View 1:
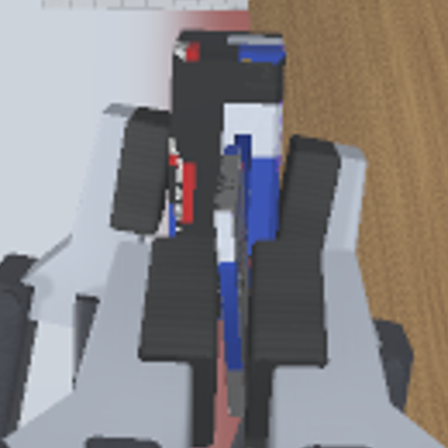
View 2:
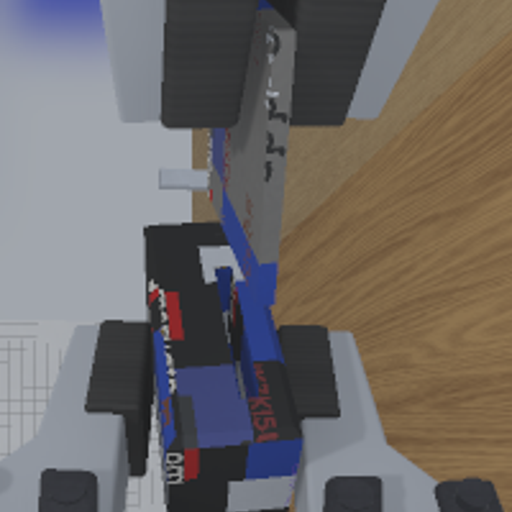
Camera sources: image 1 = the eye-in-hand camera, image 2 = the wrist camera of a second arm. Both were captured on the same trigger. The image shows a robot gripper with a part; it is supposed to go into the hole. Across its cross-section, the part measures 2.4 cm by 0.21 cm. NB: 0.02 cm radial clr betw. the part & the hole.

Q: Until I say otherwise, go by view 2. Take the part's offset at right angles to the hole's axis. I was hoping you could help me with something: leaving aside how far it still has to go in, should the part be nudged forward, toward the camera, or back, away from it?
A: forward

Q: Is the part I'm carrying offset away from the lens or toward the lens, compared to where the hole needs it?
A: It's offset away from the lens.

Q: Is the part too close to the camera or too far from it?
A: Too far

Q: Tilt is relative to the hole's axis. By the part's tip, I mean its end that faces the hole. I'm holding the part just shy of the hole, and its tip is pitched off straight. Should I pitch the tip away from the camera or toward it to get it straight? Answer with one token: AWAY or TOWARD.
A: AWAY

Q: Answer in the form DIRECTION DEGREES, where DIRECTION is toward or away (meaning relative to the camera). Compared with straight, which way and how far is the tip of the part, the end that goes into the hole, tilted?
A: toward 2

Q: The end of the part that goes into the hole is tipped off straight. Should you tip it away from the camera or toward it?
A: away

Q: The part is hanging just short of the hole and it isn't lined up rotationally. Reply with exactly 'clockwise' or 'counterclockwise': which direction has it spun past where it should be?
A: counterclockwise

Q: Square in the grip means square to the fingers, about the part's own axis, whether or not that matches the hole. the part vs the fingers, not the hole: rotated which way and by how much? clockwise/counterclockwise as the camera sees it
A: counterclockwise, 6°

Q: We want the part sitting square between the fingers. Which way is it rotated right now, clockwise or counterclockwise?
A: Right now it's rotated counterclockwise, by 6°.

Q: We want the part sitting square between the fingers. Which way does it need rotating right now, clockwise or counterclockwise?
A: It needs rotating clockwise, by 6°.
